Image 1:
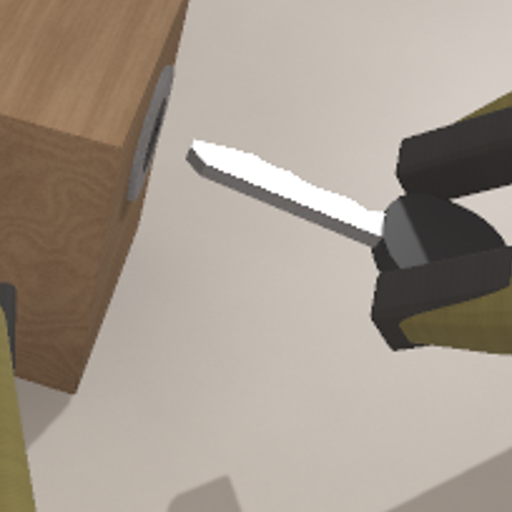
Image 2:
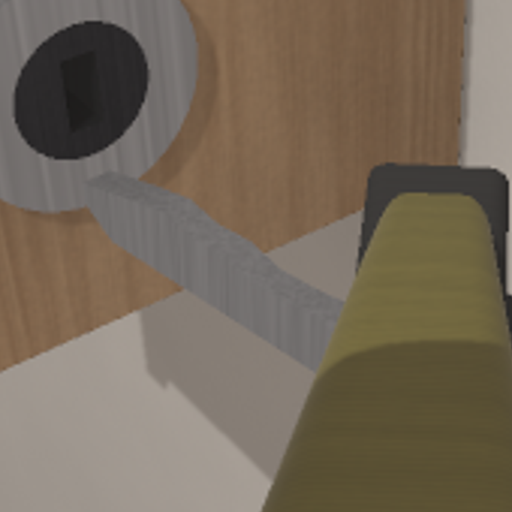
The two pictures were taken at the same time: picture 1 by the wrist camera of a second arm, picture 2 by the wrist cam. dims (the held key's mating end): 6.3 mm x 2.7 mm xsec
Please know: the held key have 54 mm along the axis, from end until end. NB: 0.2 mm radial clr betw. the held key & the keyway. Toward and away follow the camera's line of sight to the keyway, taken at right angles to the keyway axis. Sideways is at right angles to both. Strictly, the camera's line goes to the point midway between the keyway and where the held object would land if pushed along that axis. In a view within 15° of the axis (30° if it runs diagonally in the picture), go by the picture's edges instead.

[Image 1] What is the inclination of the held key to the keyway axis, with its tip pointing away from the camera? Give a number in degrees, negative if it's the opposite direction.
-6
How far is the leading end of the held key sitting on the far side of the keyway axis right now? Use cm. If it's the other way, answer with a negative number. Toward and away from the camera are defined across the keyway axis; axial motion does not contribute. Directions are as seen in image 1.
-0.53
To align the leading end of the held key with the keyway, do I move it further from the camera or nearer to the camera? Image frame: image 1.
further
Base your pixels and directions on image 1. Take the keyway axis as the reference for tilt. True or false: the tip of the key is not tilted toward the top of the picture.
False
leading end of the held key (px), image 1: (189, 149)
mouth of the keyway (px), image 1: (154, 135)
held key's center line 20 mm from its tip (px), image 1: (306, 198)
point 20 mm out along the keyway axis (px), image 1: (273, 168)
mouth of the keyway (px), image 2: (82, 92)
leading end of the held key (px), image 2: (97, 186)
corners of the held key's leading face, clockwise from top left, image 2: (82, 183), (109, 170), (111, 189), (84, 202)
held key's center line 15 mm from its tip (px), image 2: (226, 267)
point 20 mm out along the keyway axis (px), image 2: (221, 209)
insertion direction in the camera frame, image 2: [-0.66, -0.55, 0.51]
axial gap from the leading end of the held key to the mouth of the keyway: 0.65 cm
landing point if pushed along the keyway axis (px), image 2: (56, 149)
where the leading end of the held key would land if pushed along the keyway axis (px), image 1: (150, 138)
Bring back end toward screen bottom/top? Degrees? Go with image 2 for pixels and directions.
Toward screen bottom, 8°
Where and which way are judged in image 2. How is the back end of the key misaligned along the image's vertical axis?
Tilted up
